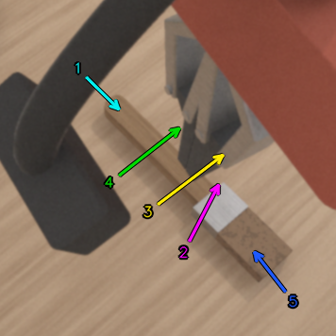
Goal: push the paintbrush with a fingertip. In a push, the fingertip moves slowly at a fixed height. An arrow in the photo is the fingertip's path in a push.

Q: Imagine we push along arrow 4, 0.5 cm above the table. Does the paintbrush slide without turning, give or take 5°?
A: No
